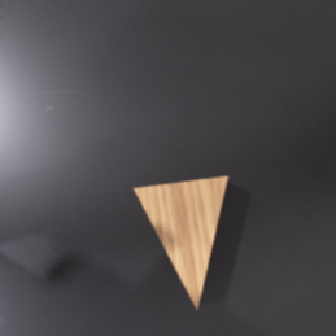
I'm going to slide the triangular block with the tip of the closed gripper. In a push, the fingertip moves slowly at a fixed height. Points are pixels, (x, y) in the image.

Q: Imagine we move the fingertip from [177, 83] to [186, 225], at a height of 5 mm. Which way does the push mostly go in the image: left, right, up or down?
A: down

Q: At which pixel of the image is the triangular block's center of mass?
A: [187, 225]

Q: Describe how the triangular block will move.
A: It slides along with almost no turn.
